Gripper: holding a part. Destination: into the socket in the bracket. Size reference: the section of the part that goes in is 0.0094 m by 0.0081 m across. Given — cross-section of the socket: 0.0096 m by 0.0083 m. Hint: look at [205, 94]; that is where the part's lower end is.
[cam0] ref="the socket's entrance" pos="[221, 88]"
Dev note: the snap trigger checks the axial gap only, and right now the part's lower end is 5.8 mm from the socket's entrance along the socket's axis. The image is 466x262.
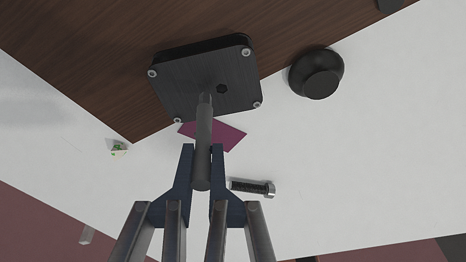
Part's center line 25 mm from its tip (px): [204, 118]
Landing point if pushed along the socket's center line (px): [206, 89]
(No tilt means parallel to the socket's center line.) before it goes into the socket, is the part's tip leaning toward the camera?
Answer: yes
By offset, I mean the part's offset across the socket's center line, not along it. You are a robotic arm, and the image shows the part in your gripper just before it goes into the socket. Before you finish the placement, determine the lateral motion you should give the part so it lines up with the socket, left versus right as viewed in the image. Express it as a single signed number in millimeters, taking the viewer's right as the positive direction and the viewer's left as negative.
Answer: +11.6 mm
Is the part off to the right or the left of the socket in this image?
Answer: The left
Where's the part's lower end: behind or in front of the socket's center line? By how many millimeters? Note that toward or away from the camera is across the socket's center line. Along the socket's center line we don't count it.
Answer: Behind, 1.4 mm
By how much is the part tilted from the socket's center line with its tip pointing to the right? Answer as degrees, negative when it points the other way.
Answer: -1
